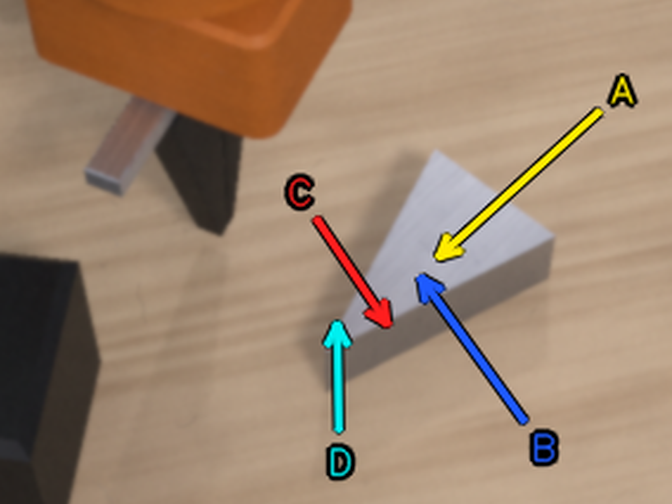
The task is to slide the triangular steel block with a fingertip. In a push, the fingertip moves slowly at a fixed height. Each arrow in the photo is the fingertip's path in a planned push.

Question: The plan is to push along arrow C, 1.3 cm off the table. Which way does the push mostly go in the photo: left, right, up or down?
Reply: down

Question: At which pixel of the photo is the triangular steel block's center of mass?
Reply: (438, 265)

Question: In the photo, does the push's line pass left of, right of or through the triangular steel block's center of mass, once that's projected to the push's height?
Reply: Left of it

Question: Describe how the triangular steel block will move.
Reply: It slides, and turns counterclockwise by about 25° (seen from above).
